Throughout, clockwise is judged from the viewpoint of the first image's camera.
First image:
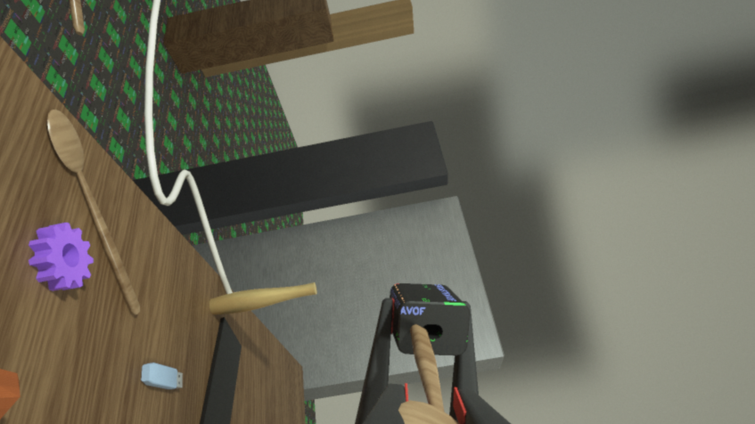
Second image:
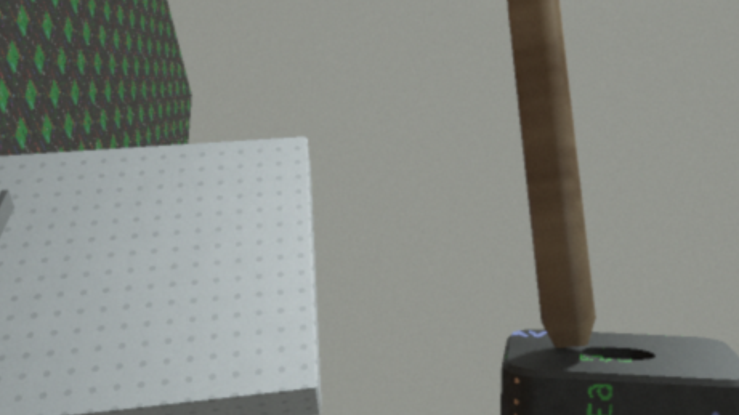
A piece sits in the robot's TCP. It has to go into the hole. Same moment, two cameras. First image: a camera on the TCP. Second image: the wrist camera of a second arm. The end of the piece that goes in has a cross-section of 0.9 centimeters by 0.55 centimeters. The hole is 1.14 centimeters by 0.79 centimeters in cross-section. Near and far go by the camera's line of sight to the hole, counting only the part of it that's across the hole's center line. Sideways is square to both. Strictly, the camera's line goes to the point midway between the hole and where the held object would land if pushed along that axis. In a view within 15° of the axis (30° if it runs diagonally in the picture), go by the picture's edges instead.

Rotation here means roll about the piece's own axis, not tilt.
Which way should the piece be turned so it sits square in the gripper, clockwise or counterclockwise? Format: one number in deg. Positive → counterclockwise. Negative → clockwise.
26
